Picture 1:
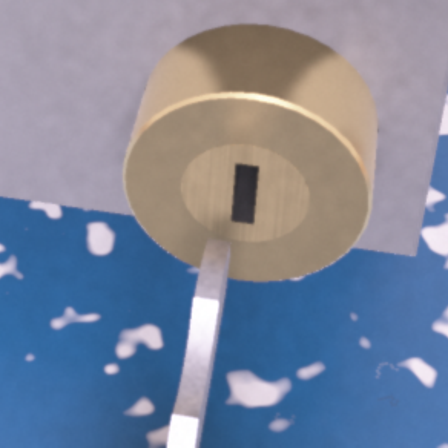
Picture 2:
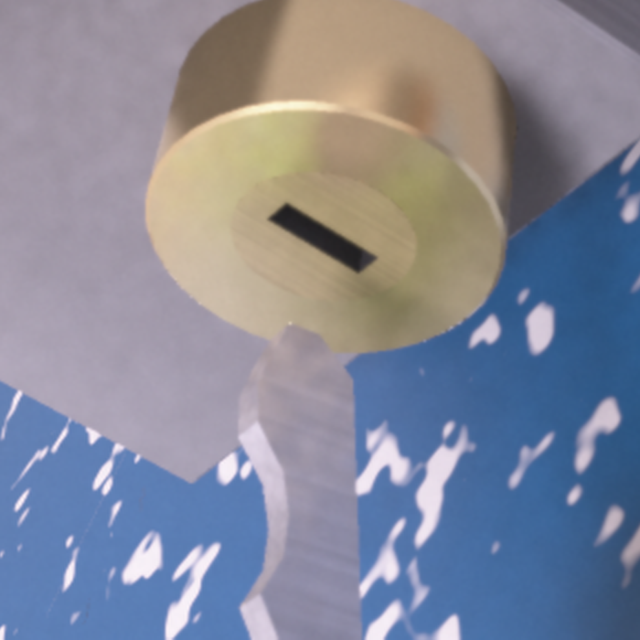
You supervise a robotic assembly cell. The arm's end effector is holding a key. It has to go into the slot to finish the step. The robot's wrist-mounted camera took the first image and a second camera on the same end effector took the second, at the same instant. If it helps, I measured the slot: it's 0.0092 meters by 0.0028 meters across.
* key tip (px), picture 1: (219,247)
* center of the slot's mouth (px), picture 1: (244,194)
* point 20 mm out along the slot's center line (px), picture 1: (220,323)
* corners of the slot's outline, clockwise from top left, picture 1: (235,162), (259,165), (254,224), (230,221)
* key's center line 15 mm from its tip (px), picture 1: (197,366)
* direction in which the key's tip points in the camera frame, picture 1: [0.19, -0.72, 0.67]
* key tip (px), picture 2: (295,335)
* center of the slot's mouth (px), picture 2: (323,238)
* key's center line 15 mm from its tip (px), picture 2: (297,512)
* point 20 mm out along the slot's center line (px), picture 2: (286,441)
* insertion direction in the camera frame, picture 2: [0.15, -0.66, 0.74]
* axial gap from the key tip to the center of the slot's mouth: 9.0 mm
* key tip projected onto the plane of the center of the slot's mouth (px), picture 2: (311,249)
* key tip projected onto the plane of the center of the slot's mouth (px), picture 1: (229,192)

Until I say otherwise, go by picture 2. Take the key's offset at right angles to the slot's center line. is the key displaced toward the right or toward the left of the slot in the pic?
toward the left

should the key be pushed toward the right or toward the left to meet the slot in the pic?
toward the right

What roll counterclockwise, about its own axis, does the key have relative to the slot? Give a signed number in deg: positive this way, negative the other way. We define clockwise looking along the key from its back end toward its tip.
0

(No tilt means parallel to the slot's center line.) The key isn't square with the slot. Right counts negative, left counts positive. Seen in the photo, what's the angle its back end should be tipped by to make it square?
9°

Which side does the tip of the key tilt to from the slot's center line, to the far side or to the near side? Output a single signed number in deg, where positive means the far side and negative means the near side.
-5

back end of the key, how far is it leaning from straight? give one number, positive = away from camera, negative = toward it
+5°

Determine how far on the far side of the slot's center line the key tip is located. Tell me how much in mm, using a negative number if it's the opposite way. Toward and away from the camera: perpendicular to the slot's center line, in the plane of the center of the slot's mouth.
1.6

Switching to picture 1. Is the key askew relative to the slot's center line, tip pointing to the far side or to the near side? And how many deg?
11 deg to the near side
